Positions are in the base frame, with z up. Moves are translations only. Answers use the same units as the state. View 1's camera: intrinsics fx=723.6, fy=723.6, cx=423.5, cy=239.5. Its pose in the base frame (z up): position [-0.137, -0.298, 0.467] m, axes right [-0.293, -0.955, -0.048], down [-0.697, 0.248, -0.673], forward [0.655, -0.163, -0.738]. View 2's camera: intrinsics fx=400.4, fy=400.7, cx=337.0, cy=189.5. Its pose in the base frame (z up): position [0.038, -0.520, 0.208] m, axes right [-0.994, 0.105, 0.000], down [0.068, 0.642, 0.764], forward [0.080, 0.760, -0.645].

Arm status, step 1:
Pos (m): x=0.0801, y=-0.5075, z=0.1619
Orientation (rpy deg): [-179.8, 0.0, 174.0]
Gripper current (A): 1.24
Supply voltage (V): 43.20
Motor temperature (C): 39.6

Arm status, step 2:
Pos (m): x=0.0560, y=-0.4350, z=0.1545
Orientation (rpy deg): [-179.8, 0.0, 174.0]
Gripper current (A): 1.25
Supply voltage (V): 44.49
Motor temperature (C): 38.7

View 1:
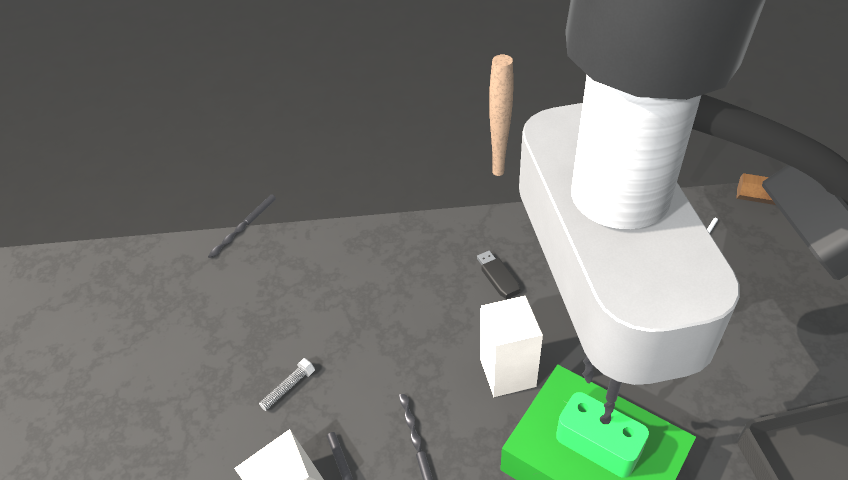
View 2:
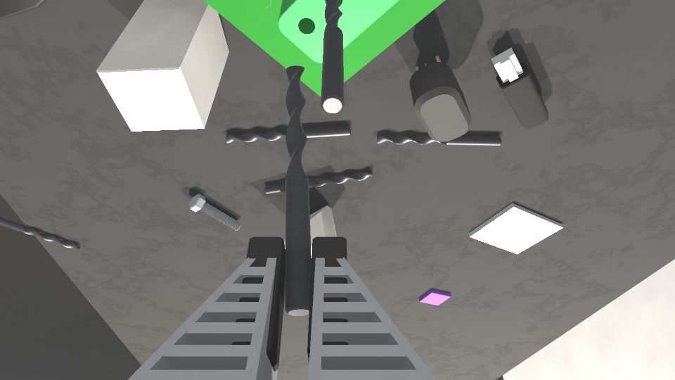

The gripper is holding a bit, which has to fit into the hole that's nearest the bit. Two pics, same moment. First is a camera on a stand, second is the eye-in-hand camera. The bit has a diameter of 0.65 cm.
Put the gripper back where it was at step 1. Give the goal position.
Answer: x=0.0801, y=-0.5075, z=0.1619
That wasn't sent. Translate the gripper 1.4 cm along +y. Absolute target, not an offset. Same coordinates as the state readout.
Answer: x=0.0560, y=-0.4210, z=0.1545
